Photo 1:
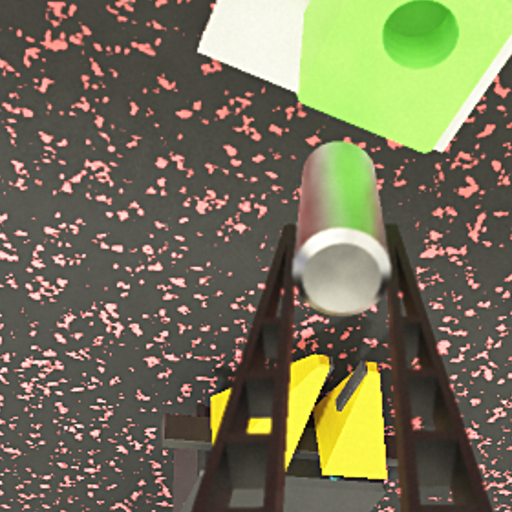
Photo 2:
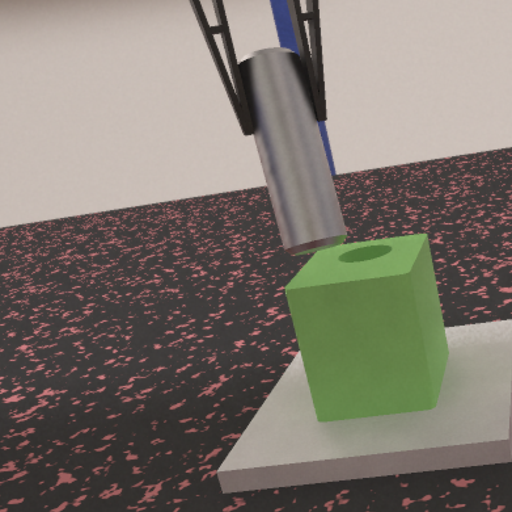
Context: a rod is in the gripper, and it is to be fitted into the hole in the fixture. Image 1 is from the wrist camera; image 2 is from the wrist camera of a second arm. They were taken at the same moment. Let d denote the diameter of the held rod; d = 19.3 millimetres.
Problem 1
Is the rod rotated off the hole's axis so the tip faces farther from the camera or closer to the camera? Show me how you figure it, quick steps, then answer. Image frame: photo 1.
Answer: If it were straight, the rod would be seen about 37° from end-on
It's seen about 20° from end-on
Its tail end leans 37 - 20 = 17° closer to the camera, so its tip points farther from the camera
So: Farther
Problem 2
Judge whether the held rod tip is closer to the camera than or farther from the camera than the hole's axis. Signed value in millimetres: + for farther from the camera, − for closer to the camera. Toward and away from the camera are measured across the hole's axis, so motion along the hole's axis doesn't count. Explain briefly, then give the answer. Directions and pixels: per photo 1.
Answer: Photo 1: tip at [338, 173], hole at [420, 35]
Photo 2: tip at [318, 249], hole at [365, 253]
Let g be the gap along the axis, d the offset away from photo 1's camera, and s the offset to the right in photo 1
s ≈ -23.7 mm
In photo 1 it looks 31.3 mm out along the axis: 0.47 g + 0.88 d + 0.11 s = 31.3
In photo 2 it looks 4.1 mm out along the axis: 0.97 g - 0.24 d + 0.07 s = 4.1
Solving: g = 13.7 mm, d = 31.2 mm
So: 31.2
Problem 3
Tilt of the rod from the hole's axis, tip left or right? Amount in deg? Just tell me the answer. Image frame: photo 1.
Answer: Left, 2°
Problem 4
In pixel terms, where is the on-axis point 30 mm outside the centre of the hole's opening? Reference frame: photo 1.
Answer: [431, 98]
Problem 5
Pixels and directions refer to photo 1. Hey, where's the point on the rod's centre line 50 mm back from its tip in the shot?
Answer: [341, 256]
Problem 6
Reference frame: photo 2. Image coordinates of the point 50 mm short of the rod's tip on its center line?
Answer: [274, 88]
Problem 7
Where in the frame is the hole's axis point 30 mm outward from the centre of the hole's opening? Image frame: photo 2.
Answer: [347, 170]
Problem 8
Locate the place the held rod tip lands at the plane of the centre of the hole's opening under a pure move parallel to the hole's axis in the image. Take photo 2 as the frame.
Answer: [327, 291]
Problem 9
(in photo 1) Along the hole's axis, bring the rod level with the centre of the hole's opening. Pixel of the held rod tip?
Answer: [338, 144]
